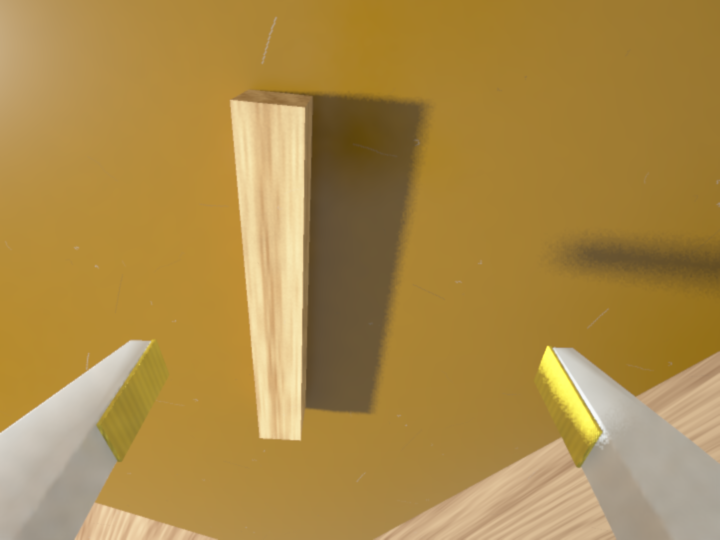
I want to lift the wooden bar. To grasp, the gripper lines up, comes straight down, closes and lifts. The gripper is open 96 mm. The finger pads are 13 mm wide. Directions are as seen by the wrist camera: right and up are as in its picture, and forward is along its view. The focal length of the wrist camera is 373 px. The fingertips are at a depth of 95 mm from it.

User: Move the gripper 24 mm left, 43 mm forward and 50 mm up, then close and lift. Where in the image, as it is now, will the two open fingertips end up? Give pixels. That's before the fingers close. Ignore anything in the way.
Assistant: (161, 193) and (420, 199)

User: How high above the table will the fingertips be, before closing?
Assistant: 11 mm

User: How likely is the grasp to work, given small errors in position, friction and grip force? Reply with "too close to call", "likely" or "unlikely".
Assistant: likely
